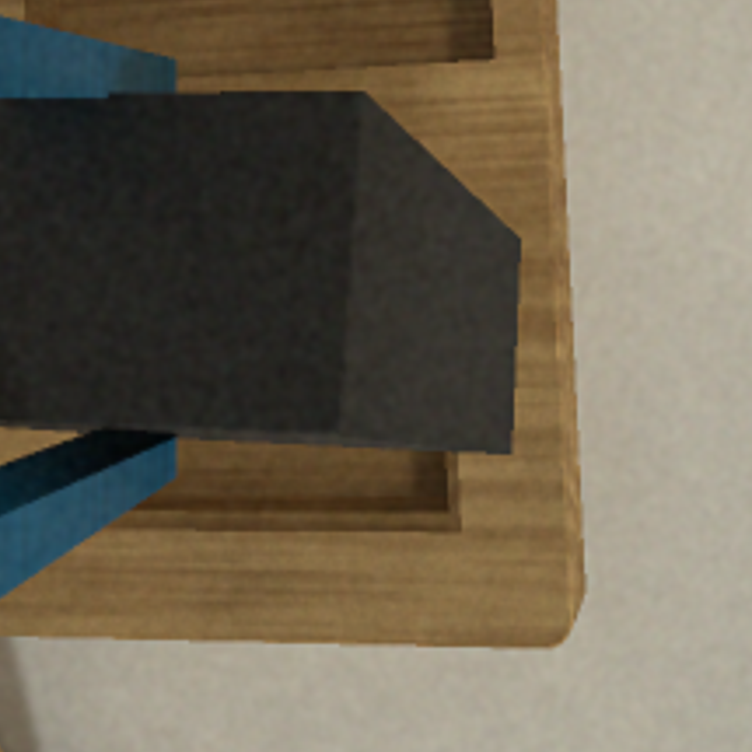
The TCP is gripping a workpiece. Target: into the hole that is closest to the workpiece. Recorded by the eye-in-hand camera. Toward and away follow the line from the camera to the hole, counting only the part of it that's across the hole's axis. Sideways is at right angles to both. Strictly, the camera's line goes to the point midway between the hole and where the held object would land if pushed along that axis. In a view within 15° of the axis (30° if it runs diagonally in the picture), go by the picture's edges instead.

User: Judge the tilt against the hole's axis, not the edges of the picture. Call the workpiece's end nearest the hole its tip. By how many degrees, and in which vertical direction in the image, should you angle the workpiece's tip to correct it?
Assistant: 12° up
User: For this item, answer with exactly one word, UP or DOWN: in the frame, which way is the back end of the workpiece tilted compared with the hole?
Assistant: UP
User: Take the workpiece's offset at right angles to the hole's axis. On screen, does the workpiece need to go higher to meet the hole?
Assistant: No
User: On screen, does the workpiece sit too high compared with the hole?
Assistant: Yes
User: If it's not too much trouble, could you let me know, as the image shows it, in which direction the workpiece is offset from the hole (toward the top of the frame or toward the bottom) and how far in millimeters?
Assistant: Toward the top of the frame, 6 mm
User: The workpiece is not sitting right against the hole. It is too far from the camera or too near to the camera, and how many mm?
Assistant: Too near to the camera, by 20 mm.
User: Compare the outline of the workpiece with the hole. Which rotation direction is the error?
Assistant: Clockwise
